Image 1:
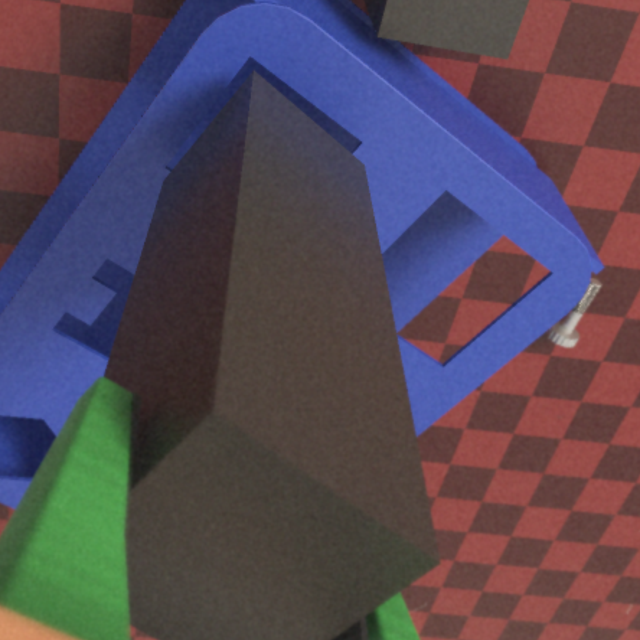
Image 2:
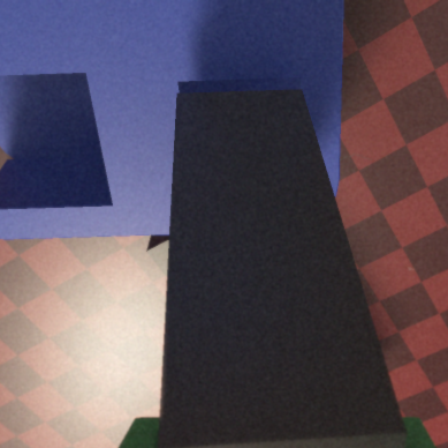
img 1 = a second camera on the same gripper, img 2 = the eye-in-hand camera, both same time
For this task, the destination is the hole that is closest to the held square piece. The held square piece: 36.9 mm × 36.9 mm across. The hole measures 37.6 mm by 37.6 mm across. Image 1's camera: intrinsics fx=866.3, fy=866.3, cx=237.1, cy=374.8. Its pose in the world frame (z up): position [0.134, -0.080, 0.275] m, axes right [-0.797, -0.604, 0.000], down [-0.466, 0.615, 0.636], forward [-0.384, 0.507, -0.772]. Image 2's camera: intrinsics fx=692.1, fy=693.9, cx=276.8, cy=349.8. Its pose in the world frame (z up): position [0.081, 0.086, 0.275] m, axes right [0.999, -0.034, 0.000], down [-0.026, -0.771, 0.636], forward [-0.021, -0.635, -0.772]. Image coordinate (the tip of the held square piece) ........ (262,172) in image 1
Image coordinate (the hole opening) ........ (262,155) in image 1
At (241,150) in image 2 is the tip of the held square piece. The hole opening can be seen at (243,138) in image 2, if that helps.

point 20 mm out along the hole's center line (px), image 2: (240,165)
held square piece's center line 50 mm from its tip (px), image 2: (251,236)

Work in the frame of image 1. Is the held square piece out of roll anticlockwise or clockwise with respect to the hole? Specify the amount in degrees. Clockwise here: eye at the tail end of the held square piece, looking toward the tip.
clockwise, 2°
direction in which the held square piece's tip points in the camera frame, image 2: [-0.09, -0.66, 0.75]

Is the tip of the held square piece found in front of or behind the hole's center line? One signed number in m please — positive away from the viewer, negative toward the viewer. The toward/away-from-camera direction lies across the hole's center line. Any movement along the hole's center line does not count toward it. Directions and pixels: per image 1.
0.0002

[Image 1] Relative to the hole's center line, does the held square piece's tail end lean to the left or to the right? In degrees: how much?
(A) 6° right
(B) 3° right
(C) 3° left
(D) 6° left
C

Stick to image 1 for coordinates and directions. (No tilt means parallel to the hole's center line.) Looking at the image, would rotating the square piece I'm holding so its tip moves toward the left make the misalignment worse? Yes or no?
No
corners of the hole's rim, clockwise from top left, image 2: (177,81), (300,77), (301,190), (191,194)
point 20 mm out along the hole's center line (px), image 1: (264,190)

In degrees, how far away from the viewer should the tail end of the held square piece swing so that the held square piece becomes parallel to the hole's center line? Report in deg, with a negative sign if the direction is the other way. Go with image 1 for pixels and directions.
5
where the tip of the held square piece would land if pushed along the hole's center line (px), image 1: (262,156)
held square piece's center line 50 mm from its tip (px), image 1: (257,262)
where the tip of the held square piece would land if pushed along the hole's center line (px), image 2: (242,137)
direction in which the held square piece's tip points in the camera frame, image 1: [0.05, -0.57, 0.82]
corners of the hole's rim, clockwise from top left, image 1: (250,56), (362,142), (273,241), (164,167)
